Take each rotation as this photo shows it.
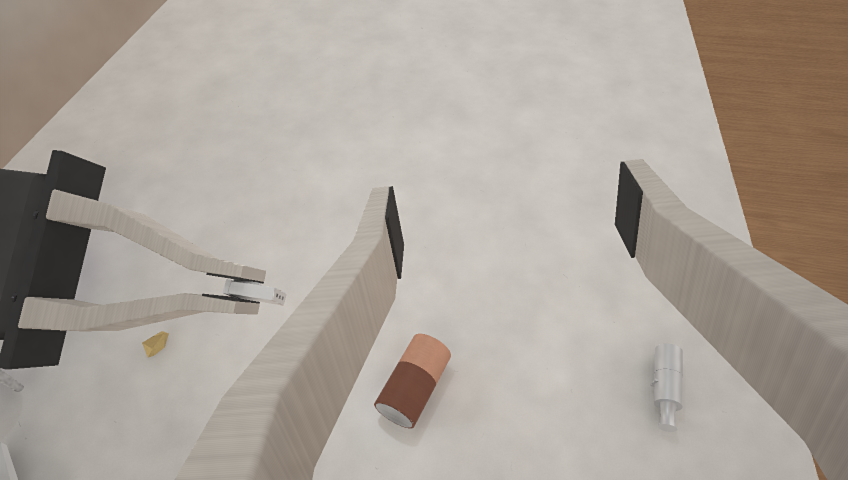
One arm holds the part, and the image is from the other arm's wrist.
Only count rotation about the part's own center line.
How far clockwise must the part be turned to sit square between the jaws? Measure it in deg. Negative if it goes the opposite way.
-9
